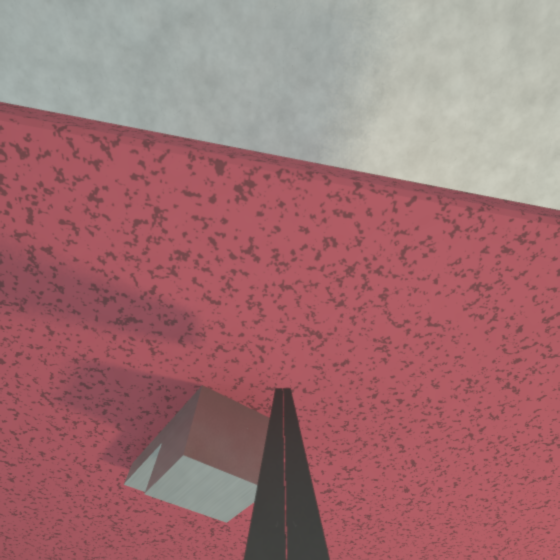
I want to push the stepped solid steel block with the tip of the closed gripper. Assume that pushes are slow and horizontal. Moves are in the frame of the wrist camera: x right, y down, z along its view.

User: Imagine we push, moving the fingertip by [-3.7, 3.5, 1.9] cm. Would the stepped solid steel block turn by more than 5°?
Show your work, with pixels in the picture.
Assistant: The push goes from [283, 400] to [200, 463].
In the picture, it goes mostly left.
The center of mass is at [202, 457]. Projected to the push's height, it's at [197, 483].
The push's line passes above the center of mass.
Pushing left, above the center of mass, turns it counterclockwise.
Answer: Yes.
